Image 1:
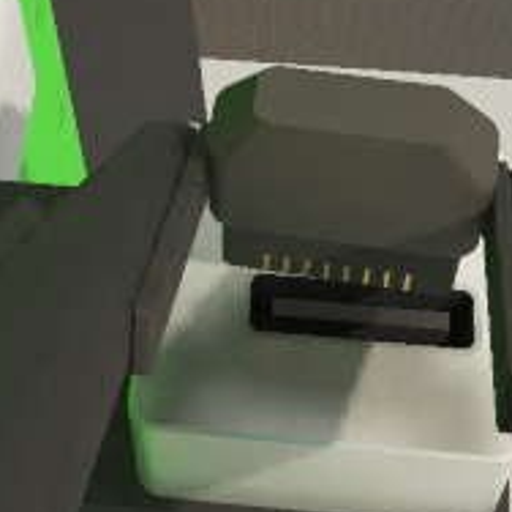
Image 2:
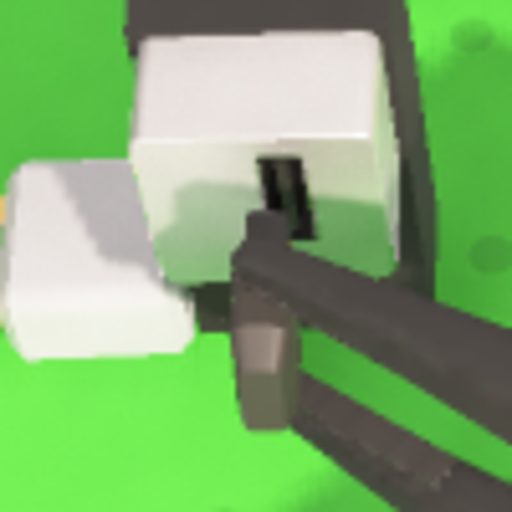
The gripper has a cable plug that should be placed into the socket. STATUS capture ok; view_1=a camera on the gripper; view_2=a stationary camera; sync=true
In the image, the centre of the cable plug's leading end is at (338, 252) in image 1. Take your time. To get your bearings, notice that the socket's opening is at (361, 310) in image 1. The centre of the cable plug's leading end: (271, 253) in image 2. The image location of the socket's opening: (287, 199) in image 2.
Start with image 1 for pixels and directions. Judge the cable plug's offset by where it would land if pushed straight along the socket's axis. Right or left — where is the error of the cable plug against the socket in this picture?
Left

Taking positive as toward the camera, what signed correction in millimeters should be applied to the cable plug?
+2.3 mm

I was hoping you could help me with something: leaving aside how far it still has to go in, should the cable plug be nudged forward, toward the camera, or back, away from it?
forward

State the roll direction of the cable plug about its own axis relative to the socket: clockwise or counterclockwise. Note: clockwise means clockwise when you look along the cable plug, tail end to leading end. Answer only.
Clockwise

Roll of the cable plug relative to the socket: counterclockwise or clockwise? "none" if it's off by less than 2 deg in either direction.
Clockwise
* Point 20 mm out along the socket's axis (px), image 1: (374, 227)
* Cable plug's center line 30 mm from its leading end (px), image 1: (356, 107)
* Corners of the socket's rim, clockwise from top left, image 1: (251, 272), (473, 291), (474, 350), (247, 330)
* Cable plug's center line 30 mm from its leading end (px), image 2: (262, 400)
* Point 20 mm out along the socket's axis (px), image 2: (281, 294)
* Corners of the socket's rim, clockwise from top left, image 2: (255, 155), (300, 154), (317, 240), (274, 242)
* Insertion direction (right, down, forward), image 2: [-0.01, -0.79, 0.61]
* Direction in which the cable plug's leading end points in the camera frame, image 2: [-0.01, -0.79, 0.61]
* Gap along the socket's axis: 9.1 mm
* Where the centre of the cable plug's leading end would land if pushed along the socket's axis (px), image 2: (274, 210)
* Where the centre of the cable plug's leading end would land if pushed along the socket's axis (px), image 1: (334, 289)

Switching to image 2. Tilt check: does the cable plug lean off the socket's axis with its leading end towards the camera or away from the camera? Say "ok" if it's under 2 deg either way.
ok
